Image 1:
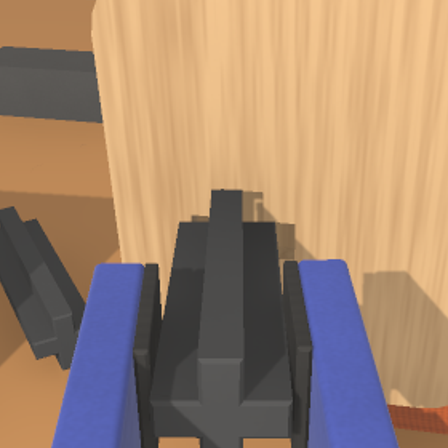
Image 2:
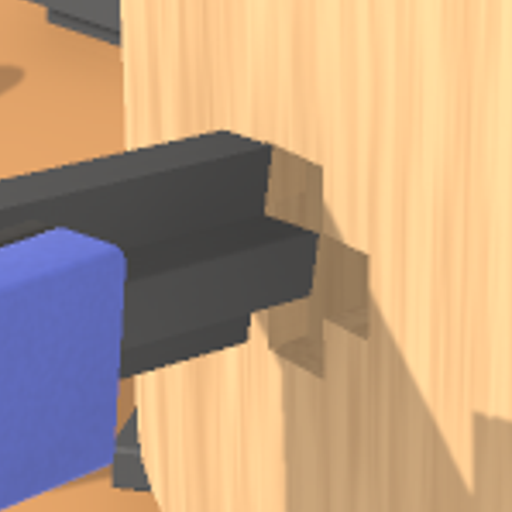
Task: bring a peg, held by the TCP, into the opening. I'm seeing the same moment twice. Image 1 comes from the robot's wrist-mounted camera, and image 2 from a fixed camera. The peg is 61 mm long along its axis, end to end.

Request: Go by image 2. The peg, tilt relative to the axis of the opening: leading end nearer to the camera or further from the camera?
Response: Further
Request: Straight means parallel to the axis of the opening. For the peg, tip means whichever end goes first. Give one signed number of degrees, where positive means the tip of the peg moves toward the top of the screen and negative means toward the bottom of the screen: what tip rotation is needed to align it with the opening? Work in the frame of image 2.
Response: 3
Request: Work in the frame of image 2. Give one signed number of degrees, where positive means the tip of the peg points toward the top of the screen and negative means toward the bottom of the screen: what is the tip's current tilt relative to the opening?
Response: -3
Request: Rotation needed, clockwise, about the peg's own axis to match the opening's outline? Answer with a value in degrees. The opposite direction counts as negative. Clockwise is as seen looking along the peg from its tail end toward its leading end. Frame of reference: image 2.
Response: 0
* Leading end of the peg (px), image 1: (227, 235)
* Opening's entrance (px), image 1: (242, 237)
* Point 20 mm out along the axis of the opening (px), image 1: (219, 300)
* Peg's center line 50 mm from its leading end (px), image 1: (222, 376)
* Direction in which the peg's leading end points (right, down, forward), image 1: [0.00, -0.52, 0.86]
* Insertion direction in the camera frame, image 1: [0.20, -0.65, 0.73]
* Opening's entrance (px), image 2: (294, 261)
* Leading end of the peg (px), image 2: (239, 235)
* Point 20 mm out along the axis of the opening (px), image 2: (100, 329)
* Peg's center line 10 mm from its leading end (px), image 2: (159, 256)
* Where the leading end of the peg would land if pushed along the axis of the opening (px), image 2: (280, 221)
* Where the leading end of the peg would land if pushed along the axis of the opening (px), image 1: (232, 222)
